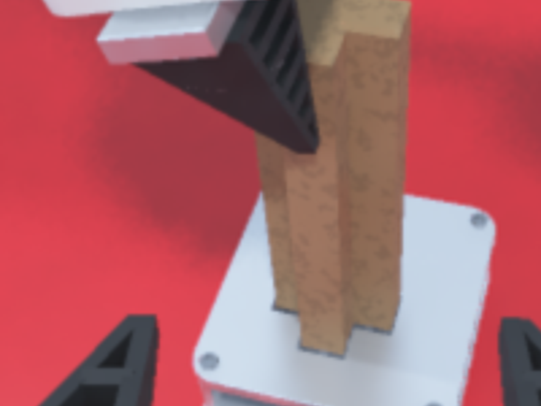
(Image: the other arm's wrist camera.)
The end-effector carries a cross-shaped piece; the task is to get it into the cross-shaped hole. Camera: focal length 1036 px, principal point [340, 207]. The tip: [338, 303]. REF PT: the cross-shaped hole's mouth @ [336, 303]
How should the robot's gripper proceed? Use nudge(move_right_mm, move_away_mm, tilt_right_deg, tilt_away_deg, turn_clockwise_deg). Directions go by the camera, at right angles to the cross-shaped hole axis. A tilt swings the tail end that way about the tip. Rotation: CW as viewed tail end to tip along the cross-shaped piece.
nudge(-0.6, 0.4, 0, 0, 0)
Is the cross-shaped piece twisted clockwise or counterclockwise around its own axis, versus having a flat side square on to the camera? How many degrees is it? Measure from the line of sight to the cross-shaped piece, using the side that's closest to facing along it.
17° clockwise
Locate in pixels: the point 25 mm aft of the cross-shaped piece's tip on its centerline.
[336, 251]
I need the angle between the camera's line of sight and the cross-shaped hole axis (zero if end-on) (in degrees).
35
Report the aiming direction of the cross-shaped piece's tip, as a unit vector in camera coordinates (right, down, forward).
[0.02, 0.64, 0.77]
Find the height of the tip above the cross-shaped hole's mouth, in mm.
0.2
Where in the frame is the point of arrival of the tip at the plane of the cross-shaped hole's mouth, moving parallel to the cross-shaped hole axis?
[338, 304]
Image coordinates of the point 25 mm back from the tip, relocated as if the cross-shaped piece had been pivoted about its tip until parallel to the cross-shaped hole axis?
[336, 251]
